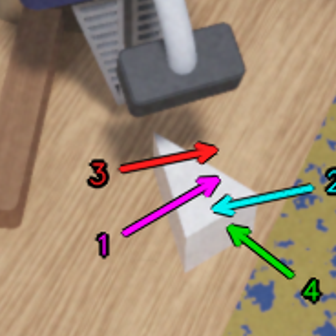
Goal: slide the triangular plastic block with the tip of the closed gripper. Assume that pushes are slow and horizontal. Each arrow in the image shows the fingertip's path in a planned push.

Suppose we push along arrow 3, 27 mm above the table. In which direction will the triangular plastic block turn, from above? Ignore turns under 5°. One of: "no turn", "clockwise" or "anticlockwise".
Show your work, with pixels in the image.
The push goes from (122, 169) to (213, 150).
In the image, it goes mostly right.
The center of mass is at (197, 206). Projected to the push's height, it's at (198, 200).
The push's line passes above the center of mass.
Pushing right, above the center of mass, turns it clockwise.
Answer: clockwise
